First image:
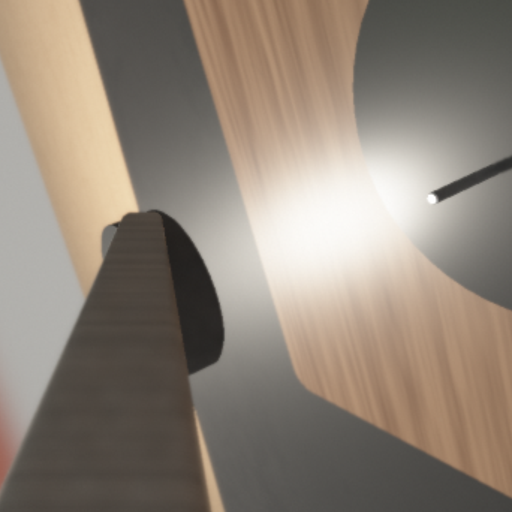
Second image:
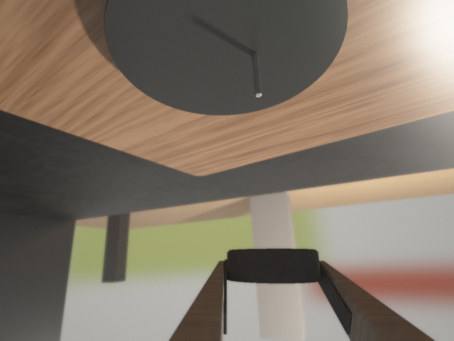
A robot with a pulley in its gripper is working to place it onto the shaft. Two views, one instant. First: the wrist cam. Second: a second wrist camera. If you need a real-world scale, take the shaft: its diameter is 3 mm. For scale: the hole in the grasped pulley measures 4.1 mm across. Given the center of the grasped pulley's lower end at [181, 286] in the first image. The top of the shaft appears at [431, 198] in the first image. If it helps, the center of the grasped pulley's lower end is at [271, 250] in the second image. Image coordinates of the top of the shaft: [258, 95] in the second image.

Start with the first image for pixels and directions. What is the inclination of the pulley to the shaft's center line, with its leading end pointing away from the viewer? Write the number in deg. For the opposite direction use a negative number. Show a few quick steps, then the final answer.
If it were straight, the pulley would be seen about 72° from end-on
It's seen about 70° from end-on
Its back end leans 72 - 70 = 2° toward the viewer, so its leading end points away from the viewer
Answer: 2
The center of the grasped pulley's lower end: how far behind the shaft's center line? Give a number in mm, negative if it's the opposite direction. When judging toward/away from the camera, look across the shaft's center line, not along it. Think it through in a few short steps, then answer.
The first image: leading end at [181, 286], shaft at [431, 198]
The second image: leading end at [271, 250], shaft at [258, 95]
Let g be the gap along the axis, d the offset away from the first image's camera, and s the offset downward in the first image
s ≈ -5.3 mm
In the first image it looks 49.3 mm out along the axis: 0.73 g + 0.69 d + 0.02 s = 49.3
In the second image it looks -0.8 mm across the axis (right is positive): 0.68 d + 0.74 s = -0.8
Solving: g = 63.3 mm, d = 4.6 mm
Answer: 4.6
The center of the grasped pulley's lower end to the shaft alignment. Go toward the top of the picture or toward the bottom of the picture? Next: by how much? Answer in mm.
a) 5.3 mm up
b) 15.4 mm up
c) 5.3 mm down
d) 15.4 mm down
c
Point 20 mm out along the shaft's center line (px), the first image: [366, 229]
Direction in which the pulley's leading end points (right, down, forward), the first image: [0.87, -0.34, 0.36]
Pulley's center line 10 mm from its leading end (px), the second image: [272, 278]
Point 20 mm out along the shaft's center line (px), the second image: [262, 138]
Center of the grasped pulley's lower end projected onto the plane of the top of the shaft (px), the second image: [257, 104]
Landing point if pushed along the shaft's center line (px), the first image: [409, 184]
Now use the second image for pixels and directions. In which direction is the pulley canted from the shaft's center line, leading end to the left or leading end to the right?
Right
